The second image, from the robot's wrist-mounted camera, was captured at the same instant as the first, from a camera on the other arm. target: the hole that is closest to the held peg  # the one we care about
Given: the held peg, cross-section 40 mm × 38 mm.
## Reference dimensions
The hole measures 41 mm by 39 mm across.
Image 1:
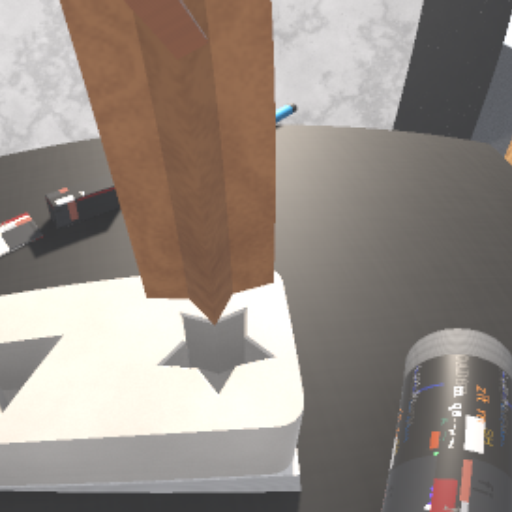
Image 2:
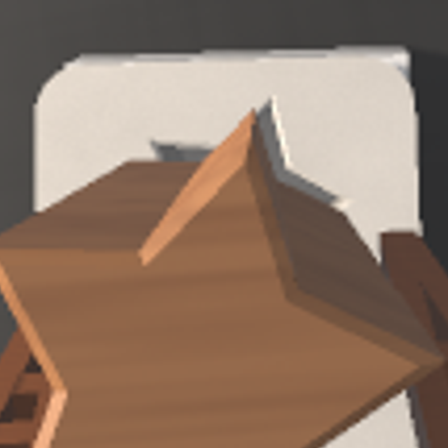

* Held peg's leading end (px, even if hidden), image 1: (208, 277)
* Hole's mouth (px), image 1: (215, 345)
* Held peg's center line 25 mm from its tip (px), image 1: (200, 218)
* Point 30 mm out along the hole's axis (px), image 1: (209, 289)
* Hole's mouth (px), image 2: (241, 203)
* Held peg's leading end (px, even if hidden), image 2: (227, 219)
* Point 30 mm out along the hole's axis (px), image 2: (230, 217)
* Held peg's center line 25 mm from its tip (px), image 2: (224, 234)
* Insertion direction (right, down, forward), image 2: [0.09, 0.07, 0.99]
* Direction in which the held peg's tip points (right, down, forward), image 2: [0.03, 0.07, 1.00]
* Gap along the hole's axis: 35.4 mm
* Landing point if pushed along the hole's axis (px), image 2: (241, 203)
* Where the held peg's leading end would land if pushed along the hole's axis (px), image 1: (215, 345)

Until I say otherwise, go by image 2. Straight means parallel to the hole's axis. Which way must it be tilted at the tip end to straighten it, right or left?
right

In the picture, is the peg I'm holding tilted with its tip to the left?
Yes

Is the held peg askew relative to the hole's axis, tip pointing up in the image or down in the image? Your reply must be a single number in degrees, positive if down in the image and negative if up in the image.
0

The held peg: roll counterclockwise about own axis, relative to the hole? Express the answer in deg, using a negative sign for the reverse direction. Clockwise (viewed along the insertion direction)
3
